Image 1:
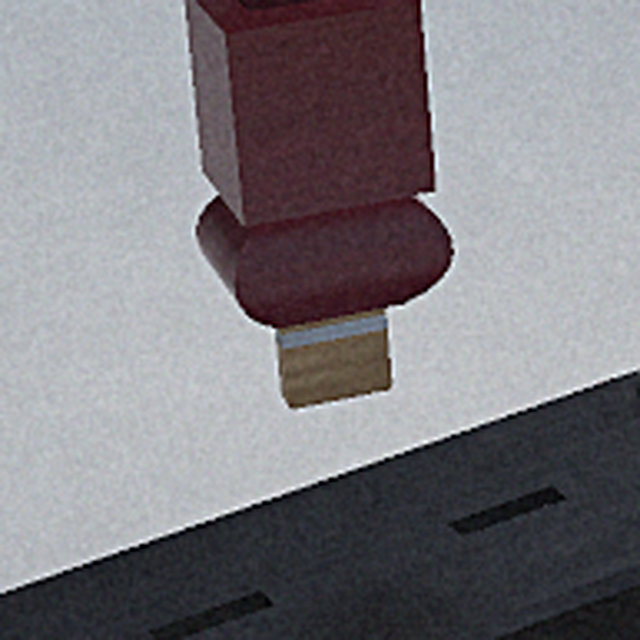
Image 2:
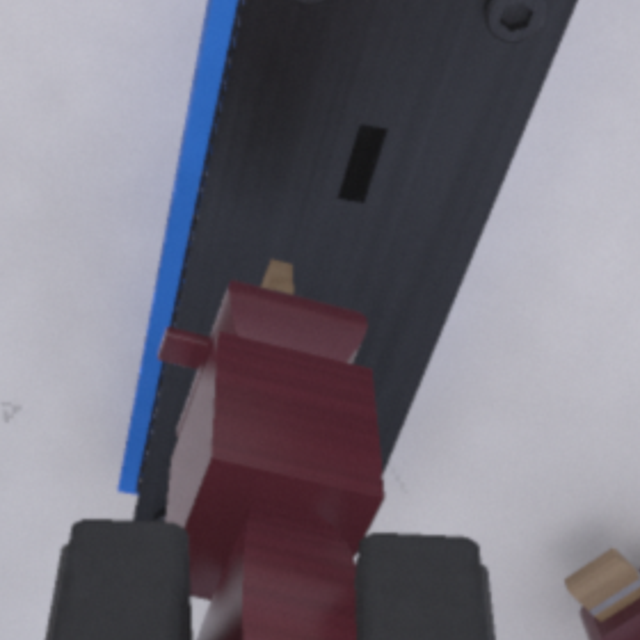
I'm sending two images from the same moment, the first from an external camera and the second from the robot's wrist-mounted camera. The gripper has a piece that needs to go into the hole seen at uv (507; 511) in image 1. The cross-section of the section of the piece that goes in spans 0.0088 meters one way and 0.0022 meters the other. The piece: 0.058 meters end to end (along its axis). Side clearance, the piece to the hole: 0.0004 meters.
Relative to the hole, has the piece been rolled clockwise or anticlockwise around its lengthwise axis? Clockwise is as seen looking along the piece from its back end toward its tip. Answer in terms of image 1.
Clockwise
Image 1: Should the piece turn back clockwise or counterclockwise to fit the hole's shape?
counterclockwise
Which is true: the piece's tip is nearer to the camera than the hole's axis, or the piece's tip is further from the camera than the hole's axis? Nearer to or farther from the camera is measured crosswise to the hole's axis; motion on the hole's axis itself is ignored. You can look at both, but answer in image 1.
Further
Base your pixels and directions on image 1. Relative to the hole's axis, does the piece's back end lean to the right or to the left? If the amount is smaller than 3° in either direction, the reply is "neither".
Right
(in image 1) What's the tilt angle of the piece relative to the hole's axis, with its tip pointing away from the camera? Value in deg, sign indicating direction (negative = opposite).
-2
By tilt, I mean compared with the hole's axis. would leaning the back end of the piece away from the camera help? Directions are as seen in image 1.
no
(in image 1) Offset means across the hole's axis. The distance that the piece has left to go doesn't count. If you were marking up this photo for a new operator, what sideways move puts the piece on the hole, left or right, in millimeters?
Right, 11.9 mm
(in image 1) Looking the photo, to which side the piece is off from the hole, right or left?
Left
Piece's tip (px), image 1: [337, 395]
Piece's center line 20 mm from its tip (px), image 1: [315, 164]
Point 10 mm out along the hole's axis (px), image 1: [488, 401]
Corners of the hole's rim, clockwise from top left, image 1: [447, 523], [552, 485], [567, 499], [461, 537]
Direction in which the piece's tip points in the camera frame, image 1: [0.07, 0.96, 0.26]
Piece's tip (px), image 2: [268, 294]
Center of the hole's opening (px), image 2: [362, 164]
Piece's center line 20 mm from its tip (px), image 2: [268, 426]
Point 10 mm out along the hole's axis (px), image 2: [365, 223]
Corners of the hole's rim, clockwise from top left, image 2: [359, 123], [388, 129], [364, 203], [337, 198]
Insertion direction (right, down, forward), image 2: [0.06, -0.66, 0.75]
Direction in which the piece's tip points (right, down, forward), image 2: [0.05, -0.59, 0.81]
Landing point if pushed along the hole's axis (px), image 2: [271, 227]
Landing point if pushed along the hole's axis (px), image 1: [360, 515]
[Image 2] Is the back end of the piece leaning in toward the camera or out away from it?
toward
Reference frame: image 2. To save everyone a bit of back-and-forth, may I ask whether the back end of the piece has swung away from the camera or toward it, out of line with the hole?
Toward
